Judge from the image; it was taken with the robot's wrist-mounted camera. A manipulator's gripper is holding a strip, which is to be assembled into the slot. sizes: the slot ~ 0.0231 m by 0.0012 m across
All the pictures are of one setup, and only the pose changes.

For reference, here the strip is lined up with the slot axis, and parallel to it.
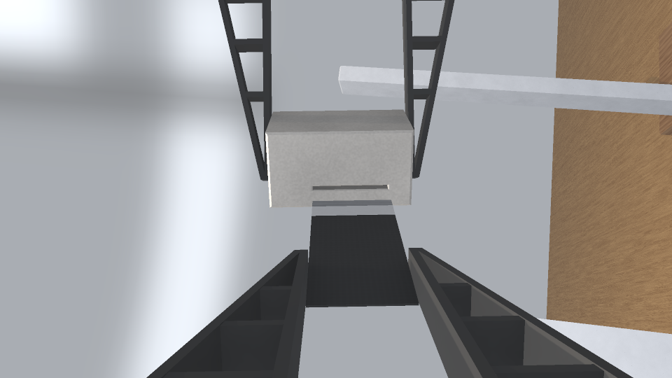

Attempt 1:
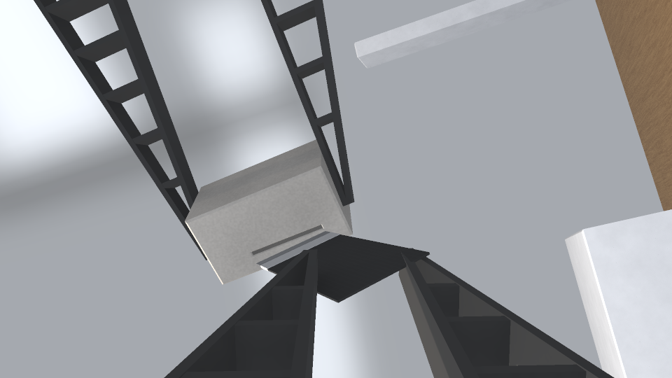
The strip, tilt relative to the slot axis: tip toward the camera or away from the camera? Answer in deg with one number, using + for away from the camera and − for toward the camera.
+25

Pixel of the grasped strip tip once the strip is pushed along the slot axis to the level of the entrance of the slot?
[293, 234]

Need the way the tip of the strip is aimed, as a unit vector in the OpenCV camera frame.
[-0.42, -0.01, 0.91]

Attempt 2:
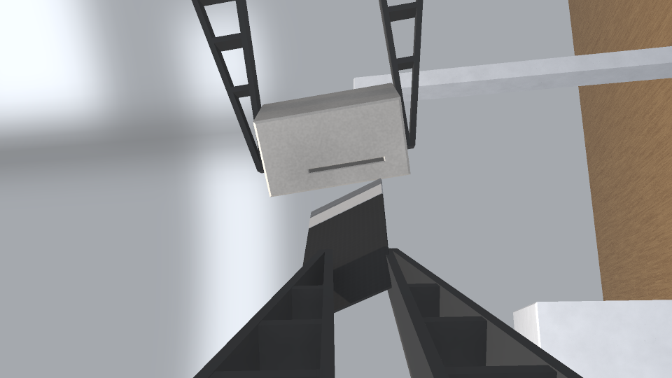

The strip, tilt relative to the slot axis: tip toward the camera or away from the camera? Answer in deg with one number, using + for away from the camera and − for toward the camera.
-4

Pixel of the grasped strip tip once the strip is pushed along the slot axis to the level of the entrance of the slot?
[345, 182]

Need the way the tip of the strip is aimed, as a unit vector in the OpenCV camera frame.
[0.03, -0.41, 0.91]

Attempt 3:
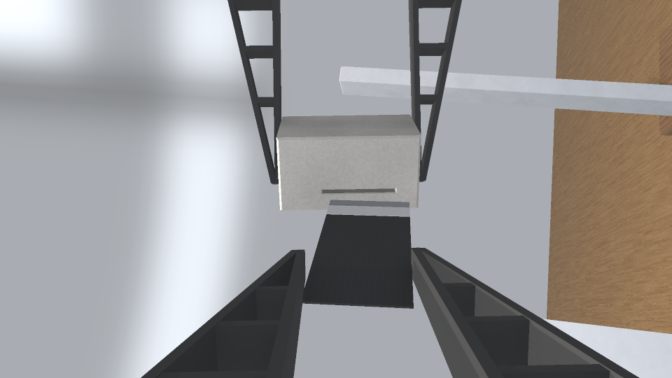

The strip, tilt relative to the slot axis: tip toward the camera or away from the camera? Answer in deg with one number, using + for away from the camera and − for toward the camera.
+1

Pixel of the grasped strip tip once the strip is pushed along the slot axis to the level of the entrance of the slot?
[366, 183]

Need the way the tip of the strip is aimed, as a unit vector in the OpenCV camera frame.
[0.10, -0.36, 0.93]

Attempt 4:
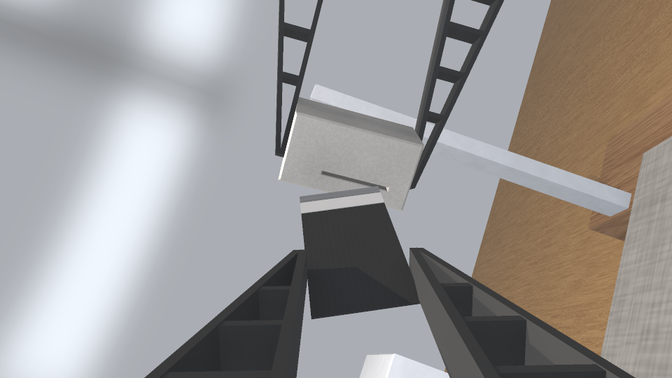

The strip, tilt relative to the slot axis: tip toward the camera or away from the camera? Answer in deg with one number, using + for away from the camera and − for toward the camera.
-7

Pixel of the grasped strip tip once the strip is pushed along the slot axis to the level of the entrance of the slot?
[336, 163]

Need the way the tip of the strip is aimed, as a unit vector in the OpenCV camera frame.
[-0.10, -0.44, 0.89]

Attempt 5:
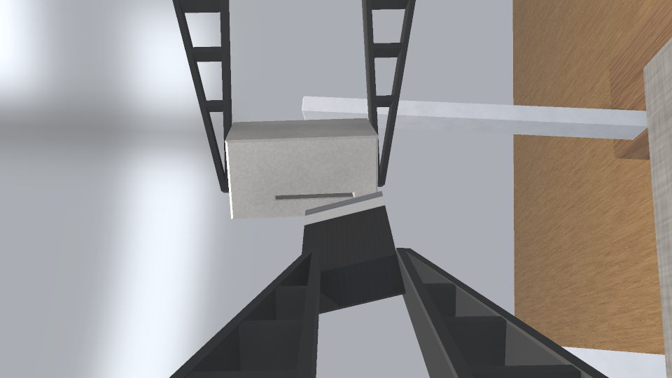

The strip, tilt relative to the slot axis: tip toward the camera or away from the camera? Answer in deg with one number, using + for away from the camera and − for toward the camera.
-2

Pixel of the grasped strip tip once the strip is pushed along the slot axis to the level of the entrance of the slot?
[341, 195]

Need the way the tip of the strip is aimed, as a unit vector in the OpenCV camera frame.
[-0.01, -0.37, 0.93]

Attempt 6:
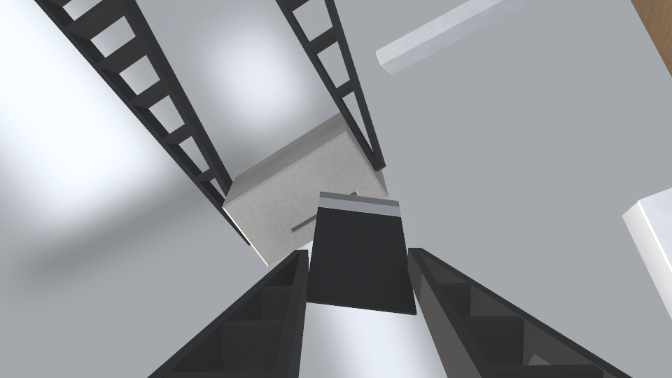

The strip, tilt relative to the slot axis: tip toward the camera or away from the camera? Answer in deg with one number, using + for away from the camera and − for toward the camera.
-2

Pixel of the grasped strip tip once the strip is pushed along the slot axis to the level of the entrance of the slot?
[358, 189]

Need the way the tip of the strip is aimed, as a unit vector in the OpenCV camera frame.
[0.03, -0.40, 0.92]
